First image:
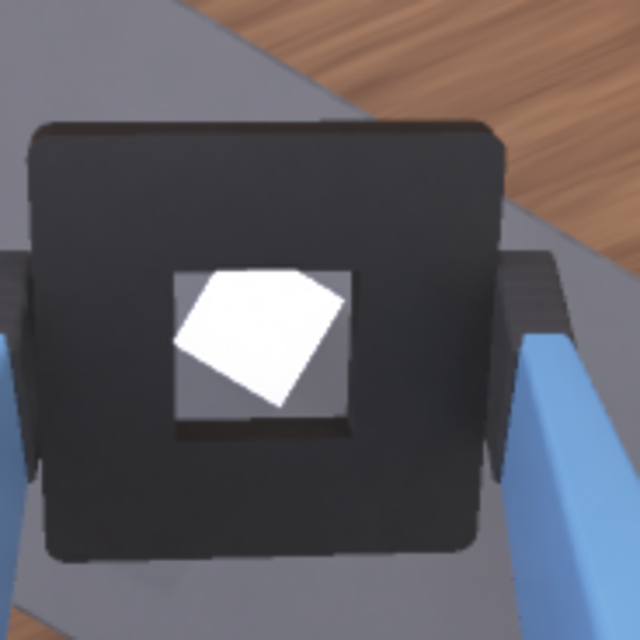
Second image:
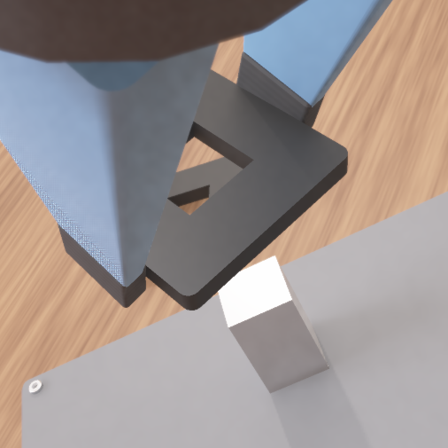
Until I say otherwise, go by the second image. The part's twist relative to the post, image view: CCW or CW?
CCW
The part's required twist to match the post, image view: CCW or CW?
CW
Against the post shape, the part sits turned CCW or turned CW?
CCW
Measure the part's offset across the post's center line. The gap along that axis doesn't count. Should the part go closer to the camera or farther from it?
Farther
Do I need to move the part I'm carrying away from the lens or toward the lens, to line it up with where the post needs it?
I need to move it away from the lens.
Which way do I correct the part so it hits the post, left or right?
left
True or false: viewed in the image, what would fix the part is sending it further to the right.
False
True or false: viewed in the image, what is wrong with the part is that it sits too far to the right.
True
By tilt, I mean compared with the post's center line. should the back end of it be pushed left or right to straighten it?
left
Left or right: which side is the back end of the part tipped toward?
Right
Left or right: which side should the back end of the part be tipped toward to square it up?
Left
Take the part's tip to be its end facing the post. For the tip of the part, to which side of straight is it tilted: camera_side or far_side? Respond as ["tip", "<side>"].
["tip", "far_side"]
